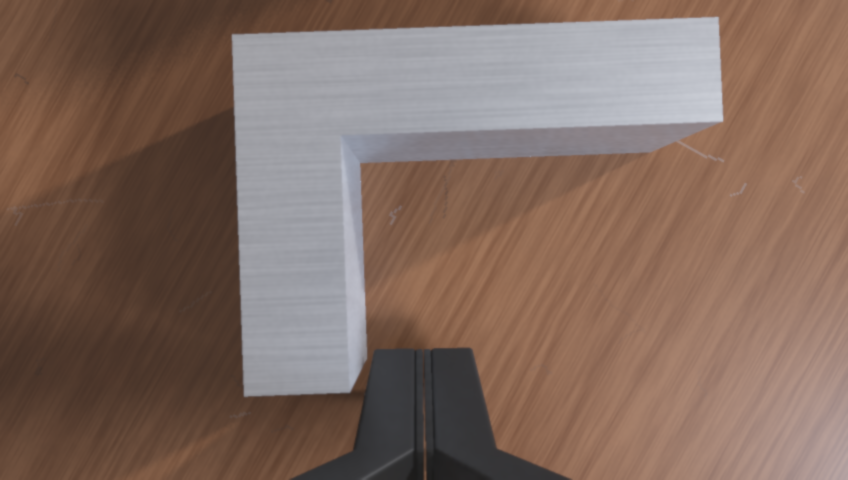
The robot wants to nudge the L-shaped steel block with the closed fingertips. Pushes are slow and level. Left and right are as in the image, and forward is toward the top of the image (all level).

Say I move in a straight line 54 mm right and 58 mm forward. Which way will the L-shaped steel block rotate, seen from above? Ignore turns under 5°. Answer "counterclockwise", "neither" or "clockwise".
counterclockwise
